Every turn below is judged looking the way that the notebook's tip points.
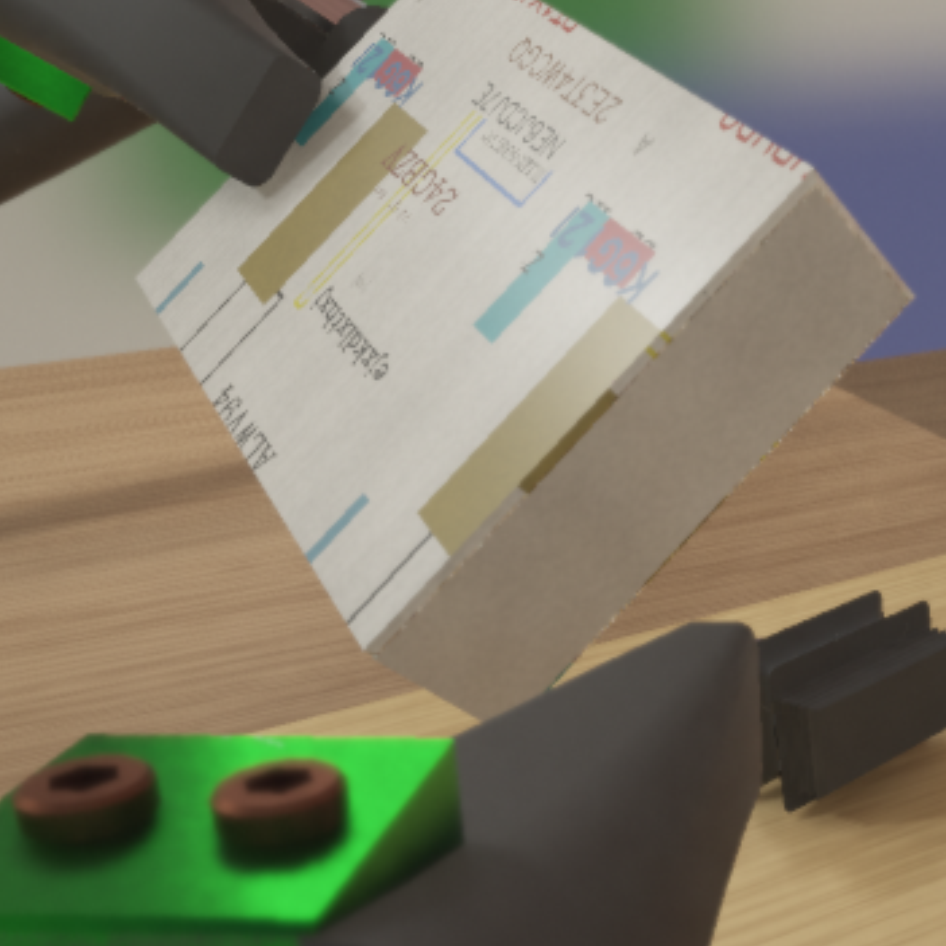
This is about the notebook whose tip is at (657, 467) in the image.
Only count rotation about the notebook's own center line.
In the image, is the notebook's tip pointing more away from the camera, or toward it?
toward

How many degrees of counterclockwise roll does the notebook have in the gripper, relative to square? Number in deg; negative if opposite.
11.2
